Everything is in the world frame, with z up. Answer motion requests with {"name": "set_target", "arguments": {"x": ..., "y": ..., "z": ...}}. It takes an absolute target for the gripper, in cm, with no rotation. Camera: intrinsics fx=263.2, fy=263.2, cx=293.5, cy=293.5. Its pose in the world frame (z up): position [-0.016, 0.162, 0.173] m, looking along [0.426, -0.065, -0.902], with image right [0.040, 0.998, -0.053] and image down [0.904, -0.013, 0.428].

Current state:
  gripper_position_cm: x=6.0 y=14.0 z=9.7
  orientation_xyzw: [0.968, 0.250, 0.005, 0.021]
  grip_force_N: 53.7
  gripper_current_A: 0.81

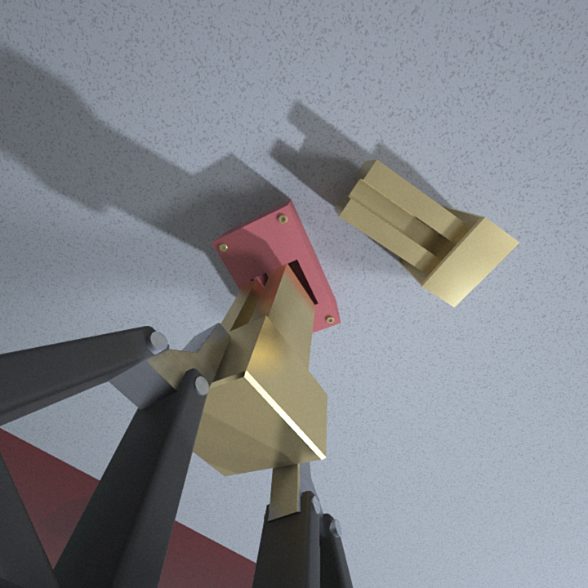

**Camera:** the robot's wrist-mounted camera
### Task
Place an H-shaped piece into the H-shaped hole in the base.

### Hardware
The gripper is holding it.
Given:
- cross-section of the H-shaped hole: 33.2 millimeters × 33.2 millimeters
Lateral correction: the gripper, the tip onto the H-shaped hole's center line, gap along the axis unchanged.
{"name": "set_target", "arguments": {"x": 6.1, "y": 14.3, "z": 9.7}}
